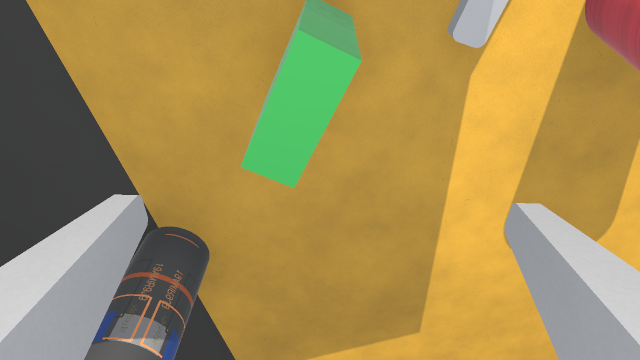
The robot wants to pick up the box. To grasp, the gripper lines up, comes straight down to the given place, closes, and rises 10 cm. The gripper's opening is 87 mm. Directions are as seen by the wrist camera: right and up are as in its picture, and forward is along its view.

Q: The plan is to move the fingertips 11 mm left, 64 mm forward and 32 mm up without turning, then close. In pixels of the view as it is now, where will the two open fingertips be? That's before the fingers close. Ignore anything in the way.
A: (187, 117) and (403, 121)

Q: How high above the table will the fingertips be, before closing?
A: 84 mm

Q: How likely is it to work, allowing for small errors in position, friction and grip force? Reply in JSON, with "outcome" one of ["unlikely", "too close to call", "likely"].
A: {"outcome": "unlikely"}

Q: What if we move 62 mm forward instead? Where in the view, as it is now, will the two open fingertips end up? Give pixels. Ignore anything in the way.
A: (214, 196) and (432, 201)

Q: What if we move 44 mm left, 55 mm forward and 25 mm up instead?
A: (94, 131) and (322, 135)

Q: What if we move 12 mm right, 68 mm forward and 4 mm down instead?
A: (247, 205) and (458, 209)
